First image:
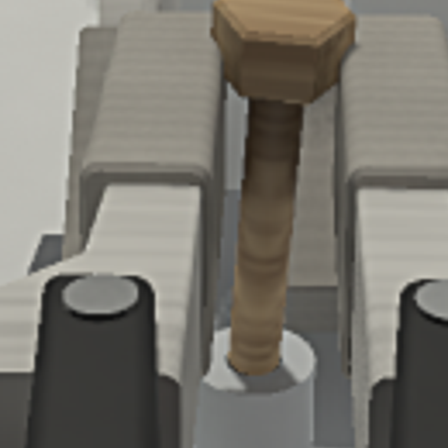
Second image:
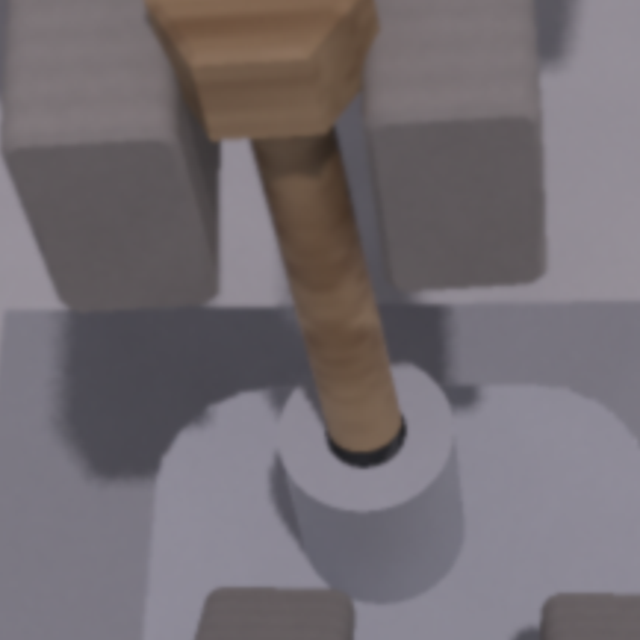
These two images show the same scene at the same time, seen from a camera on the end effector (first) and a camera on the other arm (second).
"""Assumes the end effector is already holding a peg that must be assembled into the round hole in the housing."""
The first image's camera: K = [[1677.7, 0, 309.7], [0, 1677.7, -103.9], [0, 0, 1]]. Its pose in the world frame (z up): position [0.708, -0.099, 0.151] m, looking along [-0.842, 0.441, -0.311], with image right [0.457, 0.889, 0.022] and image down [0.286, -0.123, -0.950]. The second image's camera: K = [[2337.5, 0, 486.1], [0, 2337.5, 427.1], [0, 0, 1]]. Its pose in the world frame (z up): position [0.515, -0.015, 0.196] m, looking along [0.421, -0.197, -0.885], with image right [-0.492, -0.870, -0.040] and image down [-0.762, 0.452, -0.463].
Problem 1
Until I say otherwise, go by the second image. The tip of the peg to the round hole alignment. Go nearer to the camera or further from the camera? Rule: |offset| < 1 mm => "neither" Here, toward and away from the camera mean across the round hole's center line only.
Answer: neither

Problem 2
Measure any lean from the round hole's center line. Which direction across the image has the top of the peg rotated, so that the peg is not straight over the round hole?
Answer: Left

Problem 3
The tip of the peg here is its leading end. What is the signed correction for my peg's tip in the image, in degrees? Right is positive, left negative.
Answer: -2°

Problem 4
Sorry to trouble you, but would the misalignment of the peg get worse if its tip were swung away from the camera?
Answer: No

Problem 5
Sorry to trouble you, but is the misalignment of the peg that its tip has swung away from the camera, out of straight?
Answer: No

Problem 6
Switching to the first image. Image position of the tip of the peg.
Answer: (253, 357)

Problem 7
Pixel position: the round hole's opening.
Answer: (253, 359)

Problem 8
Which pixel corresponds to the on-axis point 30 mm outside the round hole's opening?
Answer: (257, 71)

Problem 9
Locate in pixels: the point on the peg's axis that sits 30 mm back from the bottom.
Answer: (277, 93)

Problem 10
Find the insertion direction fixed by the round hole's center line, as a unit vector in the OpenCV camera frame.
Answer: [-0.02, 0.95, 0.31]

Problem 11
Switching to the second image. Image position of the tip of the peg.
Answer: (364, 421)

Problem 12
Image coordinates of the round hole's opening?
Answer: (365, 431)

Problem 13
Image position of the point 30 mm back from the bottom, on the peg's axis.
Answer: (284, 104)

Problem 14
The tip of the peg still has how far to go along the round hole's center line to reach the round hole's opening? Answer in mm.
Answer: 0.6 mm

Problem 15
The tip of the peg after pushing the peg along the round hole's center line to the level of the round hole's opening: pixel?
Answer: (365, 425)

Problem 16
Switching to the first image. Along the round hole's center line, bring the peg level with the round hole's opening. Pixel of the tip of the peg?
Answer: (253, 362)
